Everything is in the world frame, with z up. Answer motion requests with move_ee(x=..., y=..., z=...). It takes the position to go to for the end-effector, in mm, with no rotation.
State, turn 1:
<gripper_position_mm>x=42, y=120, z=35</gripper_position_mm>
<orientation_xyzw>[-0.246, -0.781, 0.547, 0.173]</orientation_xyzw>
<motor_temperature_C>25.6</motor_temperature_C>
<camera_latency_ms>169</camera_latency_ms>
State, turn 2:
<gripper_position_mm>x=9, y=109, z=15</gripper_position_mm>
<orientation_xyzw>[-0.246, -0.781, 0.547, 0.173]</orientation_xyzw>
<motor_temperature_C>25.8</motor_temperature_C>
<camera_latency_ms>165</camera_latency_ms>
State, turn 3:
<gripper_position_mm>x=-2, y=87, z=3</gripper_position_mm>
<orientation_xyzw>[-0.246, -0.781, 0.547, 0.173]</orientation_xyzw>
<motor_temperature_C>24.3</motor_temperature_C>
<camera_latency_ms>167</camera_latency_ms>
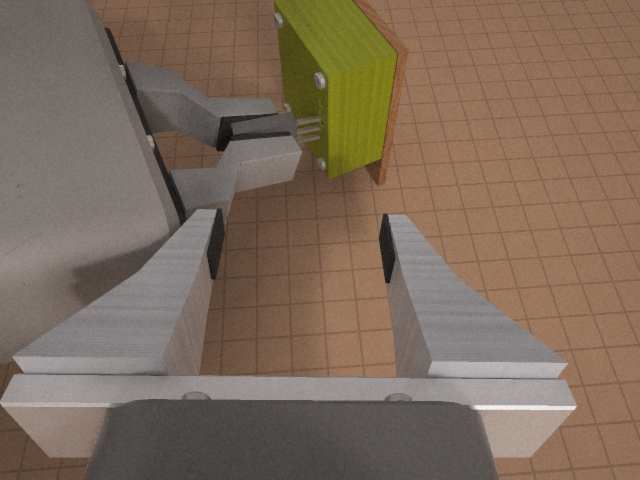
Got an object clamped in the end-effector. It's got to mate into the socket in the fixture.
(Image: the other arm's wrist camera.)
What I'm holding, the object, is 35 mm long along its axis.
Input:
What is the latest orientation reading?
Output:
[-0.246, -0.781, 0.547, 0.173]
